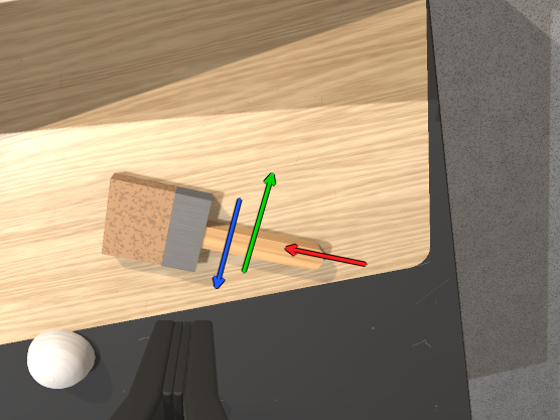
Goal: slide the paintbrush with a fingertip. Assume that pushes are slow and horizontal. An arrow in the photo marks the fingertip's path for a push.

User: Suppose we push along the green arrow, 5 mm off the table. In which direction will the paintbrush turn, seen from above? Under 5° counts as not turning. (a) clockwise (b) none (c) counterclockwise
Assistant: c
